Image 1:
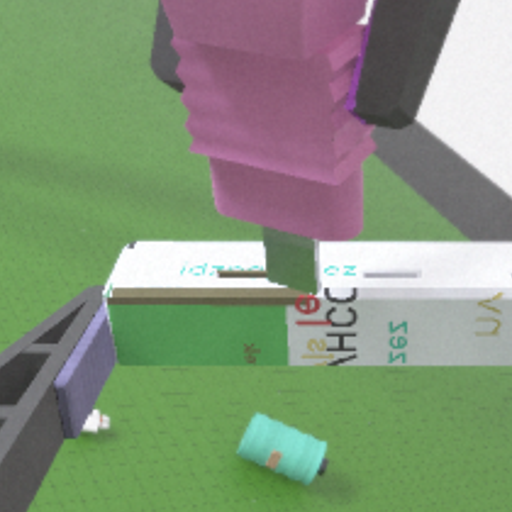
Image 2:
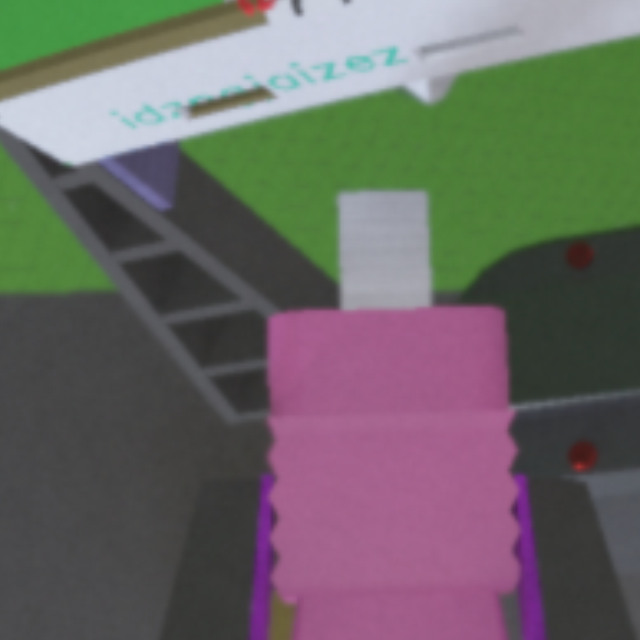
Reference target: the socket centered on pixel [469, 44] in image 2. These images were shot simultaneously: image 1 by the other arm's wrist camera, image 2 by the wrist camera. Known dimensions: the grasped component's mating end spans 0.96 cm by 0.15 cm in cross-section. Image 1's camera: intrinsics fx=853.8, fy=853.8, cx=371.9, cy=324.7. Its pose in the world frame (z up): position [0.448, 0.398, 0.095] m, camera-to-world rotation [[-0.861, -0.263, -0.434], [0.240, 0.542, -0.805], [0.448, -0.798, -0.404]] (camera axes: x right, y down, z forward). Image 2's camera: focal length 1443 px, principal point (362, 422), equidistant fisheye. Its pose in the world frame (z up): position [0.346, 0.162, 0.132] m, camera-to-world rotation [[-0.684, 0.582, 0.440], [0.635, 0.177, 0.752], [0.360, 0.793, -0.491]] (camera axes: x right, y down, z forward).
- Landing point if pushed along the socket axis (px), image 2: (381, 138)
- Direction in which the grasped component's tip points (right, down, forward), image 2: [-0.03, -0.99, 0.15]
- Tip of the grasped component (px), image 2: (382, 193)
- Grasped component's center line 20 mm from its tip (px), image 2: (388, 373)

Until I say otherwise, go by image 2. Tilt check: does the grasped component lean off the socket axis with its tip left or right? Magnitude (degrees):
1 degree left
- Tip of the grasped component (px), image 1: (294, 286)
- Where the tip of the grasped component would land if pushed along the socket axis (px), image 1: (296, 319)
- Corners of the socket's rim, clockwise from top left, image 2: (417, 50), (514, 28), (522, 38), (426, 60)
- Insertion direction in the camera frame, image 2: [-0.01, -0.97, 0.24]
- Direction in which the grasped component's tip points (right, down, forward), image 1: [0.01, 0.78, 0.63]

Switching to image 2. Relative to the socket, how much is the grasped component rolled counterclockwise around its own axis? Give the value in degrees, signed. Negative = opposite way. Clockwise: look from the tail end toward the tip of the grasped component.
-26

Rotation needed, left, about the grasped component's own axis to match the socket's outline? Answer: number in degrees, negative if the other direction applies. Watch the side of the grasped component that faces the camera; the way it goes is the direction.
26
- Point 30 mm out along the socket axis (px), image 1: (395, 119)

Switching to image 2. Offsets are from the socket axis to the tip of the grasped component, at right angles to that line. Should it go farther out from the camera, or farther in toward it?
Farther in toward the camera, 21.2 mm.

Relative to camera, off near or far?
Far
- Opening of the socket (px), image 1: (391, 273)
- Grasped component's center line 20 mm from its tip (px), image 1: (285, 181)

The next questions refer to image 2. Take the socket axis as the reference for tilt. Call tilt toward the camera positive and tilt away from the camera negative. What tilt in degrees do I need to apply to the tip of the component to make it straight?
-5°

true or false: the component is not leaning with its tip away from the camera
true

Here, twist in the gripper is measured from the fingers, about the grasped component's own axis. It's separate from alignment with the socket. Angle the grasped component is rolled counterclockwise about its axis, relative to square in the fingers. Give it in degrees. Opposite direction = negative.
0

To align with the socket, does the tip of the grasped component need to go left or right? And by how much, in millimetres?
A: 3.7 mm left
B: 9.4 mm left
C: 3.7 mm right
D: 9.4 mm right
D

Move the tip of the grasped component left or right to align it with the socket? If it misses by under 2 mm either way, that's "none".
Right

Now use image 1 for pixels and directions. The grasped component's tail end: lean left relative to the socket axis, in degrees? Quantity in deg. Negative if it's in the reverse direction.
1

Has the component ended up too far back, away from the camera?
No

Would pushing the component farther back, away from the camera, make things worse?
No

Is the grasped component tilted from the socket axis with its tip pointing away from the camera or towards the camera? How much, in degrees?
5 degrees away
